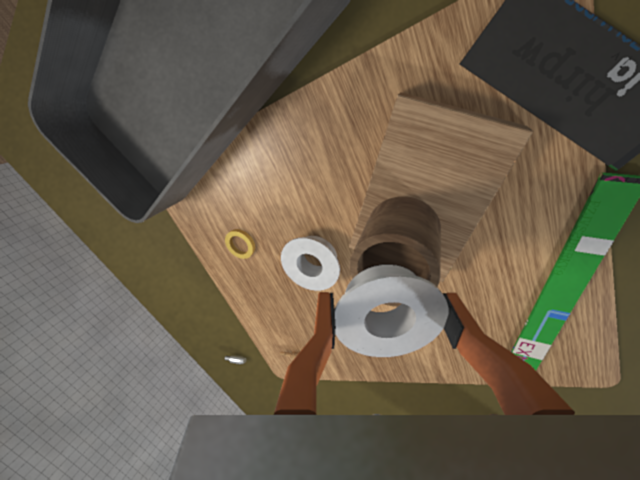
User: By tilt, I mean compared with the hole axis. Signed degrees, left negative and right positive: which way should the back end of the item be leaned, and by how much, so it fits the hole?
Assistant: -20°
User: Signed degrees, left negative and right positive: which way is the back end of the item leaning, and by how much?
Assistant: +20°
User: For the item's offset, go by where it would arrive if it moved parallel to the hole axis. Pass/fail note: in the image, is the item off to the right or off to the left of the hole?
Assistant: Off to the left
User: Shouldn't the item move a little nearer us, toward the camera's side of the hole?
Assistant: Yes
